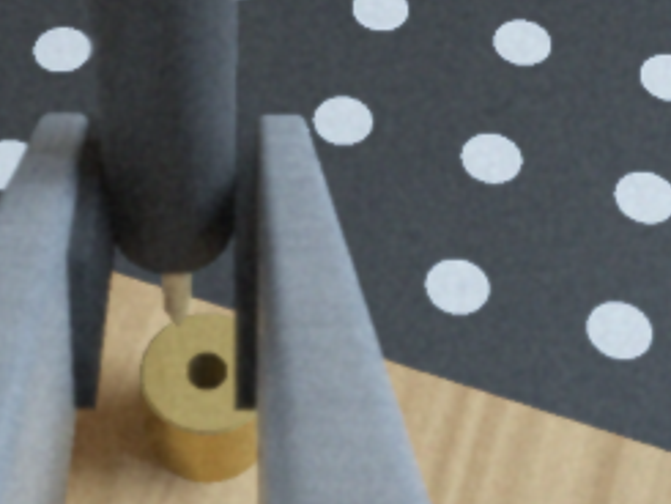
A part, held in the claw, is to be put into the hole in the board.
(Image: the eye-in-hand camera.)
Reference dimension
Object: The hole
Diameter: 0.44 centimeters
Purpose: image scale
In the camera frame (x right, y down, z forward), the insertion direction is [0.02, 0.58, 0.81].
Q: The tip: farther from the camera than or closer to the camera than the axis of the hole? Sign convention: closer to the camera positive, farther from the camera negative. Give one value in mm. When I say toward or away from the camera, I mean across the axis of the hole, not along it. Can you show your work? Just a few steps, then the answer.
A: Tip at [178, 325], hole at [206, 371]
Gap along the axis ≈ 16.6 mm
Pushed straight in, it lands at [182, 402]
Its miss has a component of 30.2 px closer to the camera
Scale that way ≈ 8.92 px/mm
Offset = 30.2 / 8.92 = 3.4 mm
Answer: 3.4

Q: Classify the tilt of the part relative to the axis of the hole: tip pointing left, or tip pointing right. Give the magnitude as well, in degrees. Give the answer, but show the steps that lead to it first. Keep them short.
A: Tip at [178, 325]
30 mm back along its center line: [168, 144]
If it were straight, that would be at [168, 144]
The difference has a component of 0.0 px right
At about 12.75 px/mm, that's 0.0 / 12.75 = 0.0 mm
Its top leans asin(0.0 / 30) = 0° that way
Answer: 0°

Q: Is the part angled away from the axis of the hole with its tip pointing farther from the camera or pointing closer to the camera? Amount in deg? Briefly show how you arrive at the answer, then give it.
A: Tip at [178, 325]
30 mm back along its center line: [168, 144]
If it were straight, that would be at [168, 144]
The difference has a component of 0.0 px closer to the camera
At about 10.54 px/mm, that's 0.0 / 10.54 = 0.0 mm
Its top leans asin(0.0 / 30) = 0° that way
Answer: 0°
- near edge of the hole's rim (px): [207, 390]
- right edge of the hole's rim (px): [227, 370]
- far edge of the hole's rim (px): [205, 352]
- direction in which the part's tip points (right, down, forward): [0.02, 0.58, 0.81]
